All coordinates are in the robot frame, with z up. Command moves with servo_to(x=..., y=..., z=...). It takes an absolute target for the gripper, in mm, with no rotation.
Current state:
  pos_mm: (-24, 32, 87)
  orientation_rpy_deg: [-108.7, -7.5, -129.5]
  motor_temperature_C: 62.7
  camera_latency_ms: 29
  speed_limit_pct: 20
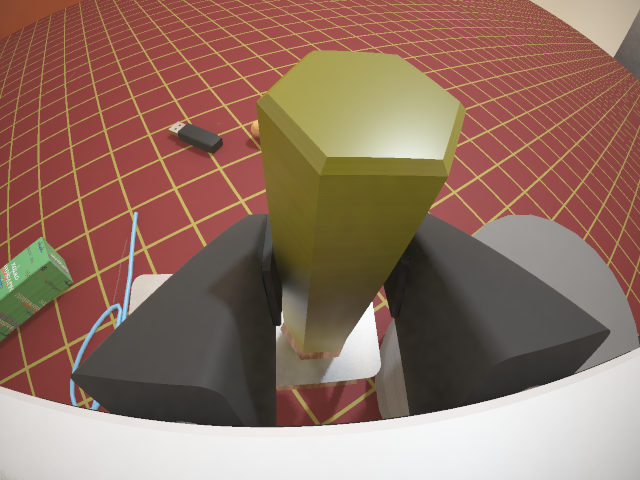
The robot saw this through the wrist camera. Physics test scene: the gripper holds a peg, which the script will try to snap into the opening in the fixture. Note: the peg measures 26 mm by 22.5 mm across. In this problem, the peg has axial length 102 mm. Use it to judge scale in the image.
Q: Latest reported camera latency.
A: 29 ms
